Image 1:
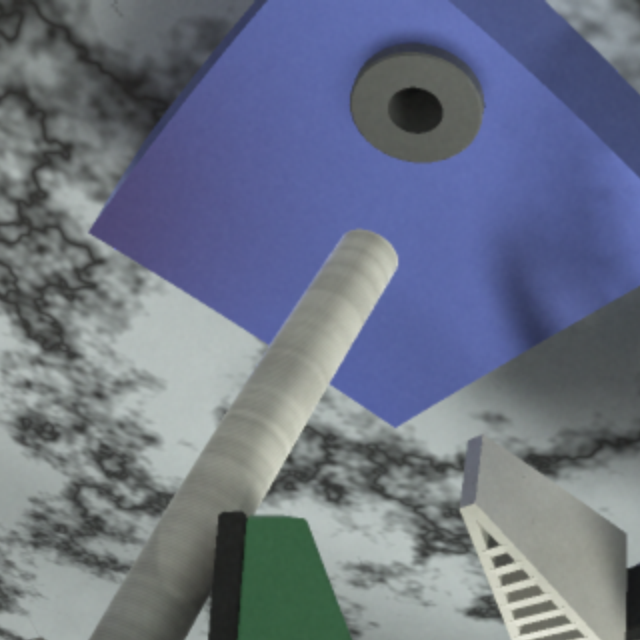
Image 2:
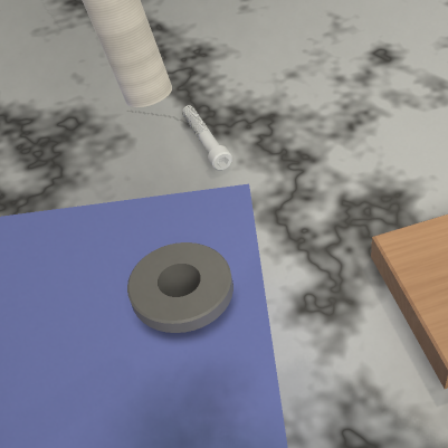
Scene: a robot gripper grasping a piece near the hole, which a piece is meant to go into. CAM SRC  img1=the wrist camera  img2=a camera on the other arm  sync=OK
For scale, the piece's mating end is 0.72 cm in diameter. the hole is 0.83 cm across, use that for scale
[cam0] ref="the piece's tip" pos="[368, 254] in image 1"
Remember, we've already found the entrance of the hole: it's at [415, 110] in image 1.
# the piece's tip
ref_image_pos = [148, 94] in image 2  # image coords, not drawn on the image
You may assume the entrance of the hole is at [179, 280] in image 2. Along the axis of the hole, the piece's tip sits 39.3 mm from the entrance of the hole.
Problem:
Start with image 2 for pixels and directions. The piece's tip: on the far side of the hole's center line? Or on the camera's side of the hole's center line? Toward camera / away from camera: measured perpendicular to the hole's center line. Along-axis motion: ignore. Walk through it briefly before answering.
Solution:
Image 2: tip at [148, 94], hole at [179, 280]
Image 1: tip at [368, 254], hole at [415, 110]
Let g be the gap along the axis, d the offset away from image 2's camera, and s the offset to the right in image 2
s ≈ 3.3 mm
In image 2 it looks 27.3 mm out along the axis: 0.65 g + 0.76 d - 0.01 s = 27.3
In image 1 it looks -0.9 mm across the axis (right is positive): -0.94 d + 0.34 s = -0.9
Solving: g = 39.5 mm, d = 2.2 mm
Answer: far side
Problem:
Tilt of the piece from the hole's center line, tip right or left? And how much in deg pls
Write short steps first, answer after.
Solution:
Tip at [148, 94]
10 mm back along its center line: [122, 27]
If it were straight, that would be at [132, 31]
The difference has a component of 8.8 px left
At about 7.42 px/mm, that's 8.8 / 7.42 = 1.2 mm
Its tail end leans asin(1.2 / 10) = 7° that way, so its tip points right
Answer: right, 7°
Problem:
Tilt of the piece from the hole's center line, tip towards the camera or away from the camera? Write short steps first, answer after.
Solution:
Tip at [148, 94]
10 mm back along its center line: [122, 27]
If it were straight, that would be at [132, 31]
The difference has a component of 7.4 px away from the camera
At about 4.13 px/mm, that's 7.4 / 4.13 = 1.8 mm
Its tail end leans asin(1.8 / 10) = 10° that way, so its tip points towards the camera
Answer: towards
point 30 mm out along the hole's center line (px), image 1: [382, 231]
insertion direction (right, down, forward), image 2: [0.04, 0.57, 0.82]
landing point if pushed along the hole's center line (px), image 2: [193, 267]
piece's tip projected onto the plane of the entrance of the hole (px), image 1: [415, 88]
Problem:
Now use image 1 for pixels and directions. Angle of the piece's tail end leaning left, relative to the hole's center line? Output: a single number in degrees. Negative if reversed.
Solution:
12
